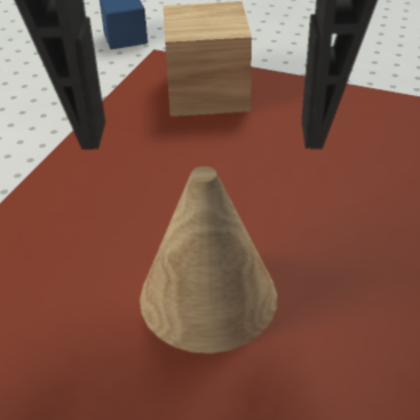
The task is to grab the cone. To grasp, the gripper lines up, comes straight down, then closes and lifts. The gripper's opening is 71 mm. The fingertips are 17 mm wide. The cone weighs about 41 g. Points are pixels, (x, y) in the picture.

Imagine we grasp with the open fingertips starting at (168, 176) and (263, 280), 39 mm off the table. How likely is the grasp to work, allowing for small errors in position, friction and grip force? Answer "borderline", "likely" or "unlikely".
likely
